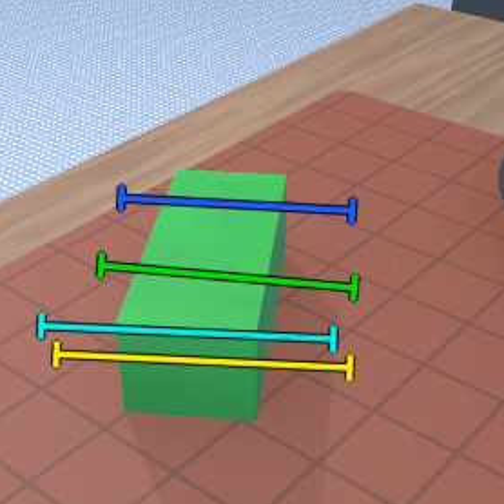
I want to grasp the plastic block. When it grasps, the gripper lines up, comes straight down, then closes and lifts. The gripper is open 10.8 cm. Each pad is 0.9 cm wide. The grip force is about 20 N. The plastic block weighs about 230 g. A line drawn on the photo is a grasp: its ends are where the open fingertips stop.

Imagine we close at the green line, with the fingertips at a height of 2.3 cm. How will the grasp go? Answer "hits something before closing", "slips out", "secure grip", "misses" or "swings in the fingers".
secure grip
